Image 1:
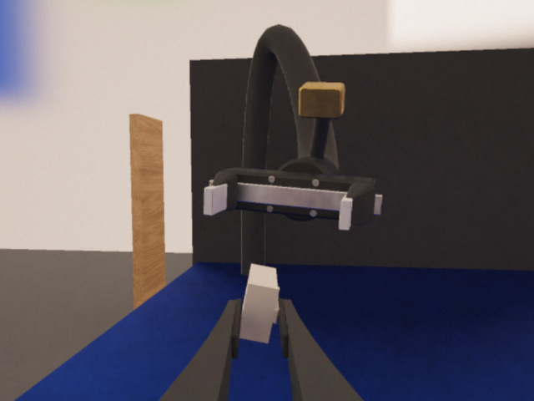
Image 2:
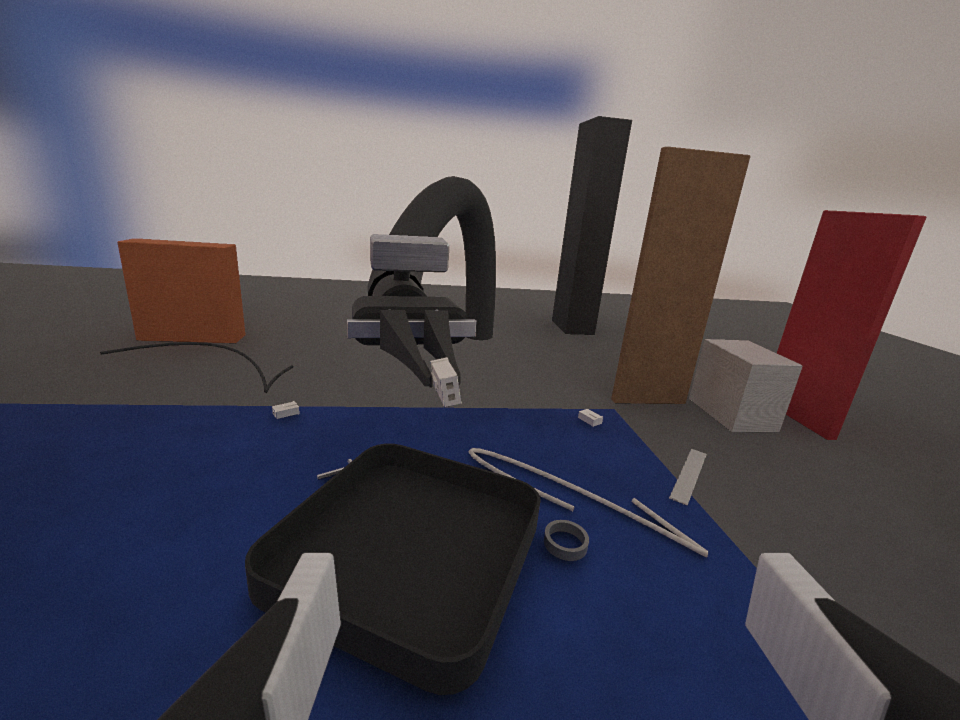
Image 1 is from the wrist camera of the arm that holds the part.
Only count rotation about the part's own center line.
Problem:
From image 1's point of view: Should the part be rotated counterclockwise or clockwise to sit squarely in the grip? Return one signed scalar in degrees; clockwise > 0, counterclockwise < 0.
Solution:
-11

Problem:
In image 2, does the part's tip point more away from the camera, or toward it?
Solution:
toward
